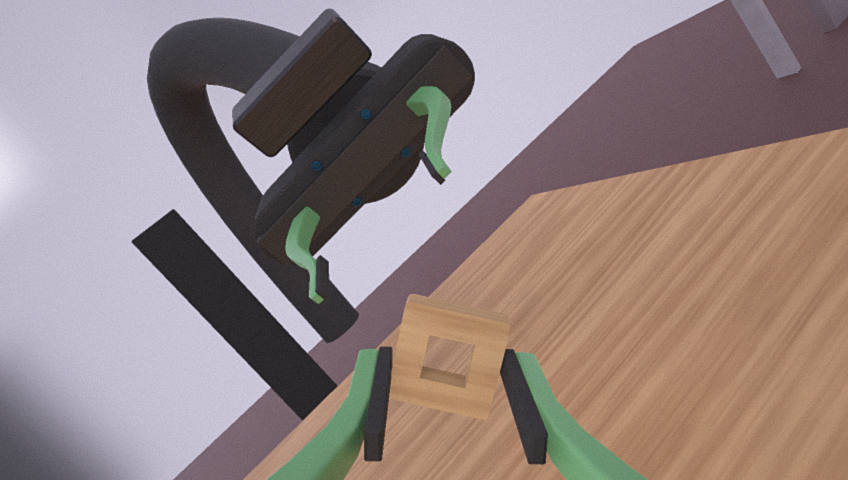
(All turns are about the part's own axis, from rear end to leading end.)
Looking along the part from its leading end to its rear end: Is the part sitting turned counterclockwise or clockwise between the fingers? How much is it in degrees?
Counterclockwise, 10°
